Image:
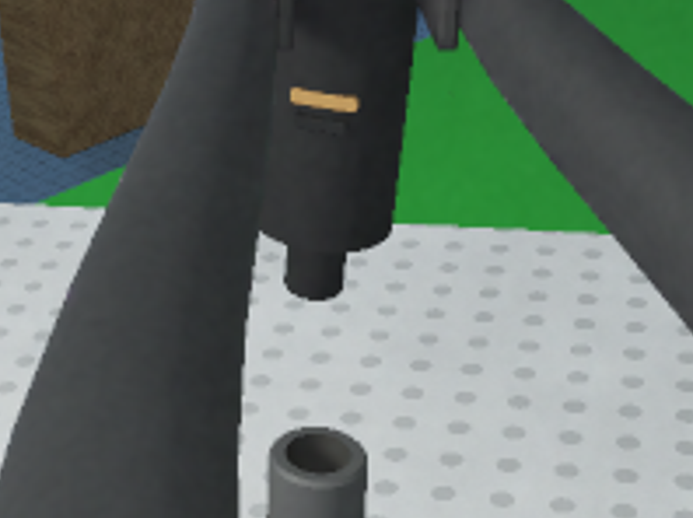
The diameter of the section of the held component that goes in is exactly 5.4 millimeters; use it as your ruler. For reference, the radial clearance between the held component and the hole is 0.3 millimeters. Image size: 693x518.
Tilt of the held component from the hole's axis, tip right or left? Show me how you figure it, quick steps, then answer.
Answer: Tip at [313, 286]
20 mm back along its center line: [334, 84]
If it were straight, that would be at [320, 84]
The difference has a component of 13.8 px right
At about 11.52 px/mm, that's 13.8 / 11.52 = 1.2 mm
Its rear end leans asin(1.2 / 20) = 3° that way, so its tip points left
Final answer: Left
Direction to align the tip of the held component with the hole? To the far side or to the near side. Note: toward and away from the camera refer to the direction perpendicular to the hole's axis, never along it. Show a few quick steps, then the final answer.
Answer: Tip at [313, 286], hole at [318, 453]
Gap along the axis ≈ 13.2 mm
Pushed straight in, it lands at [308, 409]
Its miss has a component of 42.5 px to the far side
Scale that way ≈ 6.44 px/mm
Offset = 42.5 / 6.44 = 6.6 mm
Final answer: Near side
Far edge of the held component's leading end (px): [313, 271]
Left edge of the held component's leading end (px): [283, 282]
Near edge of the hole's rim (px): [317, 473]
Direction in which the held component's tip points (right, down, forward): [-0.06, 0.94, 0.33]
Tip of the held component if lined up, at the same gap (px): [323, 325]
